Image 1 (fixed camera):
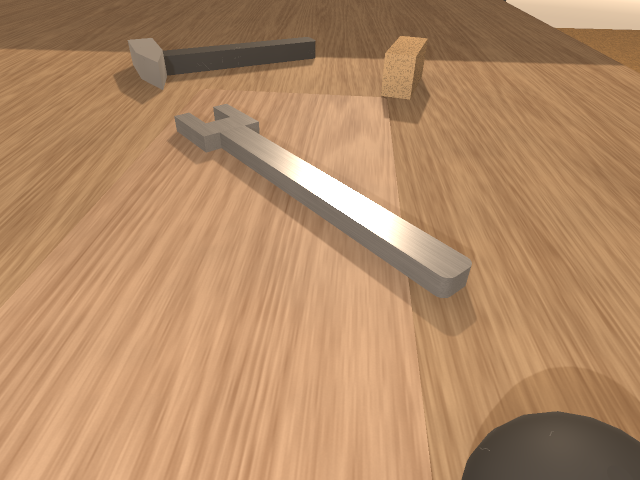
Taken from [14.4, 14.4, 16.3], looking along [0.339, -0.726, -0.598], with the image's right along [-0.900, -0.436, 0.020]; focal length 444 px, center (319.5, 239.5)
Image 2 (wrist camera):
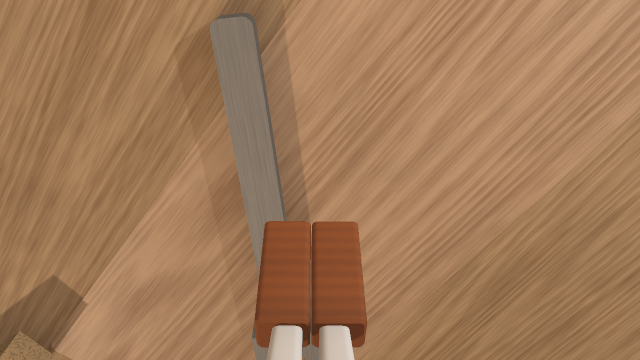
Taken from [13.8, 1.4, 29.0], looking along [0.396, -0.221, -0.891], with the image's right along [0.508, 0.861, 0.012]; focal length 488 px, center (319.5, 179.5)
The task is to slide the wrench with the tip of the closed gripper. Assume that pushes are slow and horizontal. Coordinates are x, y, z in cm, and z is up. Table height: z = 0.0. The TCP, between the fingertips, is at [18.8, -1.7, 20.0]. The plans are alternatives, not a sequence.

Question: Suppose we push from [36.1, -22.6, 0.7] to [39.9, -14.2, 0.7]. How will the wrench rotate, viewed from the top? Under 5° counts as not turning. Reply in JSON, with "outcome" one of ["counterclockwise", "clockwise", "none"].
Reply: {"outcome": "counterclockwise"}

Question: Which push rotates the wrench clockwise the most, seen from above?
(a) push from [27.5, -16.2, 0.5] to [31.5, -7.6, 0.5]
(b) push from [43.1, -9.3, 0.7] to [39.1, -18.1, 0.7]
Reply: (b)

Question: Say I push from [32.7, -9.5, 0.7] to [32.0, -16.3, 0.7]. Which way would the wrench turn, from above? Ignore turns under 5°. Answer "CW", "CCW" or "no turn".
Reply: CW

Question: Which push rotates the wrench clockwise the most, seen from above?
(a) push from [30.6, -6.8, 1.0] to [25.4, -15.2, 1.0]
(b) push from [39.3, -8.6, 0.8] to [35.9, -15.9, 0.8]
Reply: (b)

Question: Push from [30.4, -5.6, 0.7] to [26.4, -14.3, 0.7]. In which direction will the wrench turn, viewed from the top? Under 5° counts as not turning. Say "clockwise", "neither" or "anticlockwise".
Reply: anticlockwise

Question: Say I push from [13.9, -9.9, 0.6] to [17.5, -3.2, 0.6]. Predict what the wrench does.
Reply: It slides, and turns clockwise by about 15° (seen from above).

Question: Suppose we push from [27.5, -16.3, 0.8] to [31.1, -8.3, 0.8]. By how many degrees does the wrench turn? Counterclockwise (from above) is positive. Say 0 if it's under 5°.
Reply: 18
